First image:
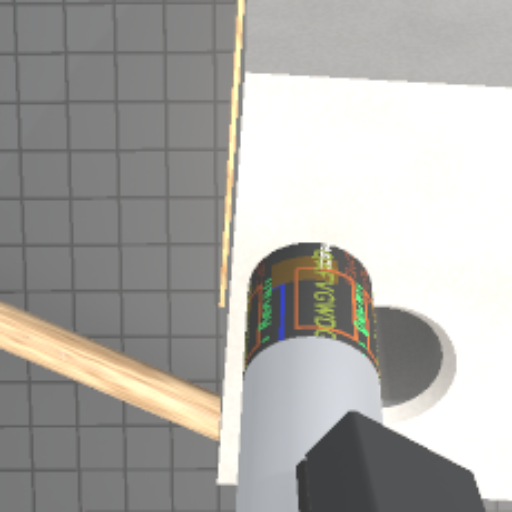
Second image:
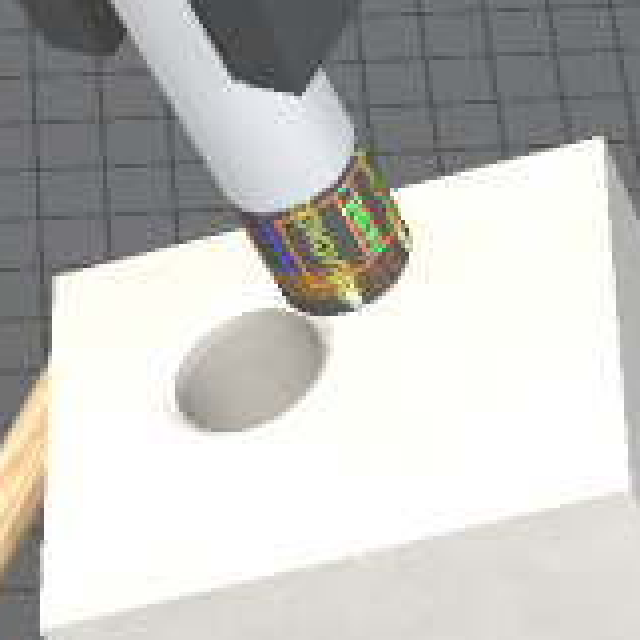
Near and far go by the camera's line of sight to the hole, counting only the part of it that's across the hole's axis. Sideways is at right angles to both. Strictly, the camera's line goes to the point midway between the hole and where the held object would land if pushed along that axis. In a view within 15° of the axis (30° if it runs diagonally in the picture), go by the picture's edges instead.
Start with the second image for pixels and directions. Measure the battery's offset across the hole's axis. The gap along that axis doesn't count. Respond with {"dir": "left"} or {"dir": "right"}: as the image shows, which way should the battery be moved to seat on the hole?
{"dir": "left"}

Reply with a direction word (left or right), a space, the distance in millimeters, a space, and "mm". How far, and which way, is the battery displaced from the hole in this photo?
right 17.6 mm

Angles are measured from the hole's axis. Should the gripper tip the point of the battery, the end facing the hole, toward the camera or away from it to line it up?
Away from it

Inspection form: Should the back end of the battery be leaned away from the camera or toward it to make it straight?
The back end should be leaned 2° toward the camera.

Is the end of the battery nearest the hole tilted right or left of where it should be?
right

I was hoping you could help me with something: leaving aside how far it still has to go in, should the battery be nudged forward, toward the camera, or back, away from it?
forward
